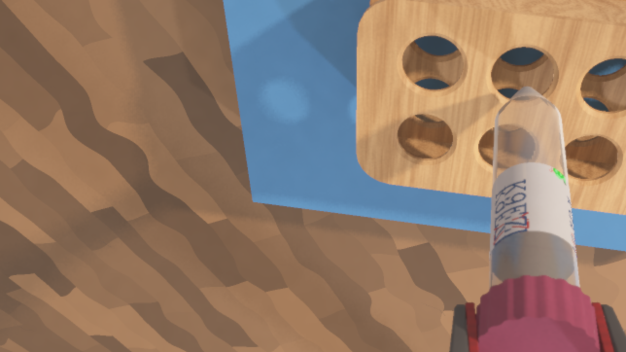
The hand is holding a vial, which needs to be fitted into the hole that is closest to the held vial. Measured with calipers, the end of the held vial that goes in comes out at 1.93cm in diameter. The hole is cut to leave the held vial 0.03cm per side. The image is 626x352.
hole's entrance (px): (522, 77)
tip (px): (526, 93)
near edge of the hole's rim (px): (521, 48)
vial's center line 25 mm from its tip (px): (528, 139)
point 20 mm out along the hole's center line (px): (523, 112)
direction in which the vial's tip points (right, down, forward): [0.11, -0.67, 0.73]
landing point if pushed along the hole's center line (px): (526, 82)
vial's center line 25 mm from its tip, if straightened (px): (528, 139)

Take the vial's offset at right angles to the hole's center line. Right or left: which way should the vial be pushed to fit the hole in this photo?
It should be pushed to the left.

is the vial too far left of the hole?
no

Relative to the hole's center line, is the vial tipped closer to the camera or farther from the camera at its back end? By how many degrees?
0°

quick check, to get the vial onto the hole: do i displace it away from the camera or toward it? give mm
toward the camera, 2 mm

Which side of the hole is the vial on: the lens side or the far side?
the far side
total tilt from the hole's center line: 0°
